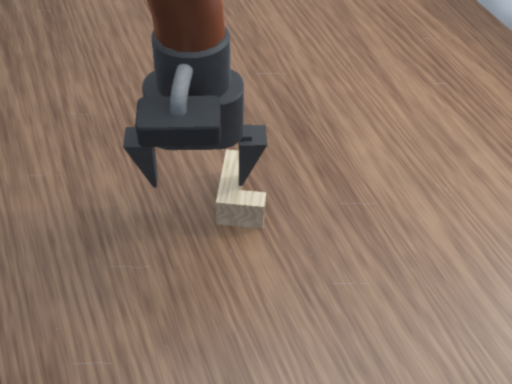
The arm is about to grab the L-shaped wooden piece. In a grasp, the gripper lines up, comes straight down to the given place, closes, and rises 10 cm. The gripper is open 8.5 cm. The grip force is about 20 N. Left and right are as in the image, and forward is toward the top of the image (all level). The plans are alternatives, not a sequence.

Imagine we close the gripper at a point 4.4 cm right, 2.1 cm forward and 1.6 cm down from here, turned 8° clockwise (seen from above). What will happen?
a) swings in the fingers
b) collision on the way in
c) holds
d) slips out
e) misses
c

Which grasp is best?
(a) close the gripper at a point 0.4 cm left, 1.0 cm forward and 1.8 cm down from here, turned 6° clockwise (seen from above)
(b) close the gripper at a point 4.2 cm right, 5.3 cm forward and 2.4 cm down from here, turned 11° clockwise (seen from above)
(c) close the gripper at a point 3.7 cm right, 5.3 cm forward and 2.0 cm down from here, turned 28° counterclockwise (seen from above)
(b)

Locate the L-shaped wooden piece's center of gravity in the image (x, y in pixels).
(236, 192)
